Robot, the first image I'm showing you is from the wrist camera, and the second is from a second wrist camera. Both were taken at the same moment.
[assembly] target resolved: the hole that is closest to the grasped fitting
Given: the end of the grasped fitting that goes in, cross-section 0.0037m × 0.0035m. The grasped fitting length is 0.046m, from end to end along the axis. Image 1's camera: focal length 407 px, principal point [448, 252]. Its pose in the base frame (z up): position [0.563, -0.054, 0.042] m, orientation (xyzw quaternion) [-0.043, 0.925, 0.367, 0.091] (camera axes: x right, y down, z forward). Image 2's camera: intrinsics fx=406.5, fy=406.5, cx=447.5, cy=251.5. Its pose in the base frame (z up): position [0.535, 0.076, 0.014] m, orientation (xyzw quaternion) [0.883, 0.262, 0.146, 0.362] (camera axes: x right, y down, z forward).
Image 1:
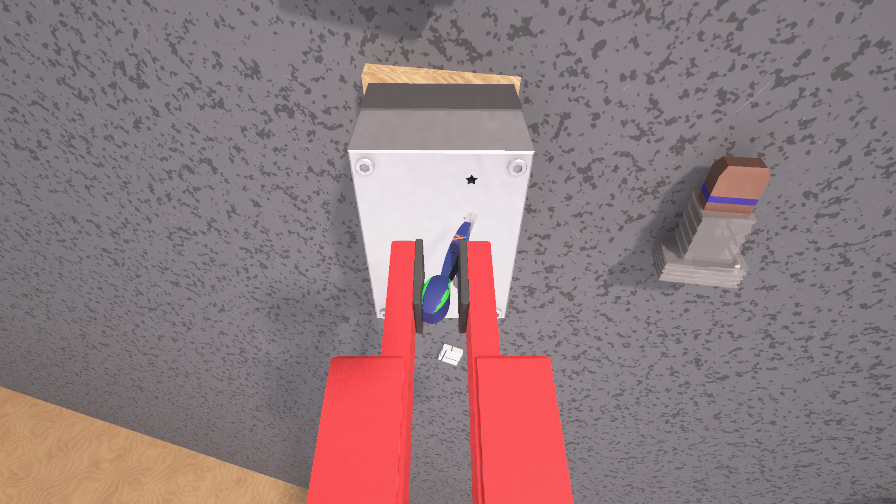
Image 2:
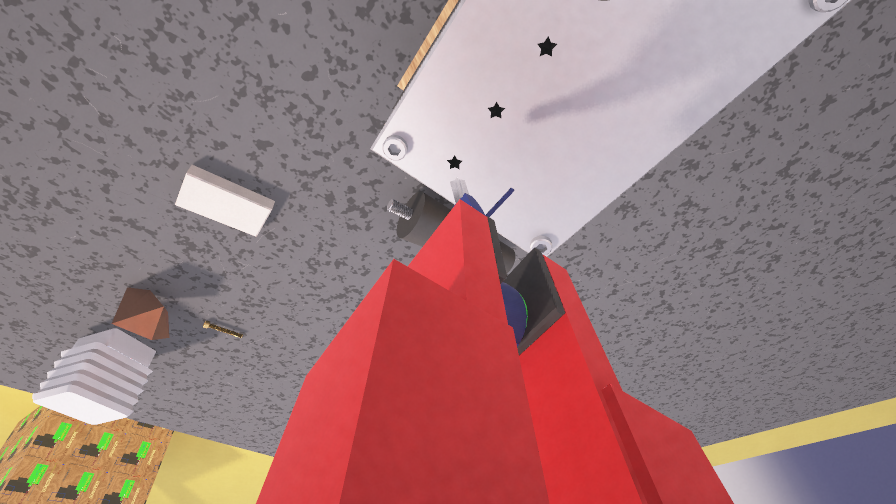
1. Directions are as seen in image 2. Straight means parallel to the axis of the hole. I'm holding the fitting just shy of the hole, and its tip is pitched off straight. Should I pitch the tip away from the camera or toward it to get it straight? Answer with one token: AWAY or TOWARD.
AWAY

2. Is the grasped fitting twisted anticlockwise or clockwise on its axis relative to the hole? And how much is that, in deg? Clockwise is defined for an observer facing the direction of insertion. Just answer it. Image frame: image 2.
0°

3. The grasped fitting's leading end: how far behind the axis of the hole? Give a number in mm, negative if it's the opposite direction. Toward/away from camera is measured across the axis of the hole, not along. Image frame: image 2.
-3.1

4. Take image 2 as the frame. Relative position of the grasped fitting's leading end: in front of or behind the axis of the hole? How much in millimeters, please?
3.1 mm in front

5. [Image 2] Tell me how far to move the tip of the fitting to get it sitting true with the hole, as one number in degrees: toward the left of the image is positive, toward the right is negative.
-17°

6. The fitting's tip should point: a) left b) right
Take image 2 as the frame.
b
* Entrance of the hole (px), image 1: [471, 179]
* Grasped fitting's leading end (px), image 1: [473, 214]
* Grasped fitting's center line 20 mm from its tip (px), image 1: [456, 253]
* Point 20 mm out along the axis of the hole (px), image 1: [474, 213]
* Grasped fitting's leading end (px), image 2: [457, 182]
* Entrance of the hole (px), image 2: [454, 163]
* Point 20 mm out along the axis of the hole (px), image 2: [446, 200]
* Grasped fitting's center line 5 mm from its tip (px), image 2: [460, 195]
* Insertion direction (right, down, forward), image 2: [0.11, -0.62, 0.77]
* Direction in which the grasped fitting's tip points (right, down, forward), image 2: [-0.17, -0.74, 0.65]
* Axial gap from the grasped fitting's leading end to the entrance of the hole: 15.9 mm
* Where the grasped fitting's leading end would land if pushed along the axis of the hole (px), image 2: [462, 153]
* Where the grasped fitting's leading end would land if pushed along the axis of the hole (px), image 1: [470, 188]

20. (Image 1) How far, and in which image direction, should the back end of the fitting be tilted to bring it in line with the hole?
18° to the right

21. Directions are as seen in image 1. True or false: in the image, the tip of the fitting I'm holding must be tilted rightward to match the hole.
False
